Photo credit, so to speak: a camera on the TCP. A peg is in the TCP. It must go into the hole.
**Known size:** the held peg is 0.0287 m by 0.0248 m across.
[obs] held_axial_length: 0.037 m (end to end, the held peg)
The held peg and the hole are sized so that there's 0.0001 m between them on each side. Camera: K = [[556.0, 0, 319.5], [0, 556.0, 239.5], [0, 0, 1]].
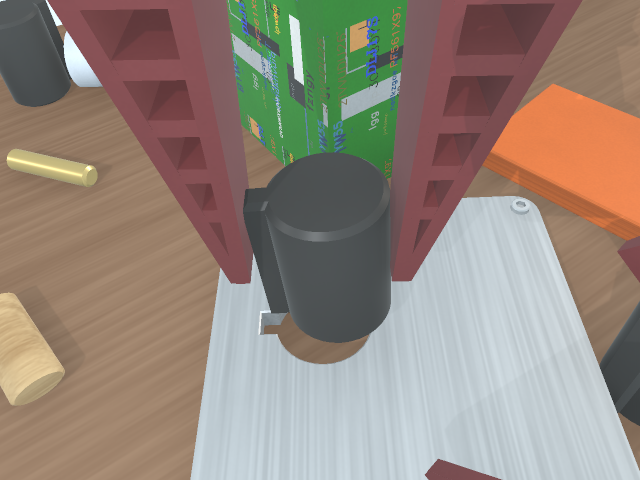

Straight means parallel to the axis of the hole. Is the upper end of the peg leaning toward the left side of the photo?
Yes

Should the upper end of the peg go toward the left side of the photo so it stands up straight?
No

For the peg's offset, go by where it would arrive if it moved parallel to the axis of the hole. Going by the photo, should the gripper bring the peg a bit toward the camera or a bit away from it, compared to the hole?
A bit away from the camera, 3 mm.

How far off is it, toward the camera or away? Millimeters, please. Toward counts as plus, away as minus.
+3 mm

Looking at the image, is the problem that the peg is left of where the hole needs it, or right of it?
It's right of it.

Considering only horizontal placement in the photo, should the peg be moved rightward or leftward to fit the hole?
It should be moved leftward.
